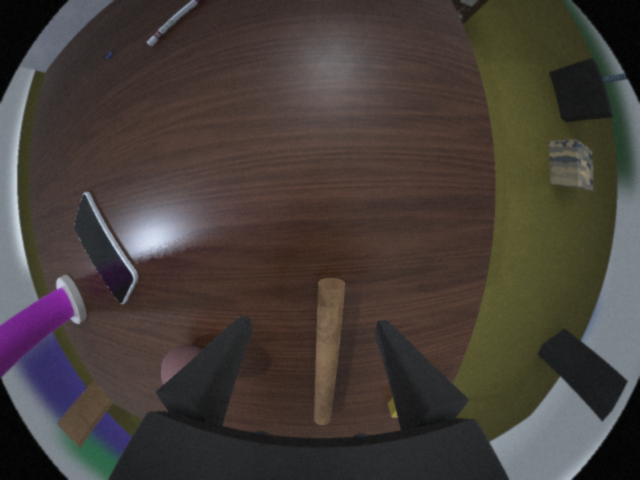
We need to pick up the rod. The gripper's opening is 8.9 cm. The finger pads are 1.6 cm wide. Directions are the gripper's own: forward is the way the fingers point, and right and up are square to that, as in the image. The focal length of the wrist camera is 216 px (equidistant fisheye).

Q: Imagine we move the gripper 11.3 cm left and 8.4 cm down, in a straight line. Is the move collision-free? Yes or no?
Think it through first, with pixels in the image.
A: Path of the gripper's tip: [313, 329] to [199, 380]
Height above the table: 4.5 cm to 4.5 cm
After 9.1 cm, a finger hits the ball at [183, 365].
Answer: No

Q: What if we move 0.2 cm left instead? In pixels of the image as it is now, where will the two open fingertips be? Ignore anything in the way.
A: [248, 324] and [372, 328]

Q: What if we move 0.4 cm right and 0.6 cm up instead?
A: [256, 319] and [382, 321]

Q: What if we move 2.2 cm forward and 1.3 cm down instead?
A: [260, 322] and [367, 325]

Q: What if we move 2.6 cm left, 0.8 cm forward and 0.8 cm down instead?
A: [224, 323] and [338, 331]

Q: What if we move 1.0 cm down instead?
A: [253, 336] and [373, 339]

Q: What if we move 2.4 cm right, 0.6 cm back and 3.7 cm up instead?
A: [280, 285] and [419, 286]

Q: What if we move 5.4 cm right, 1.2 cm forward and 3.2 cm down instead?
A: [325, 350] and [423, 344]
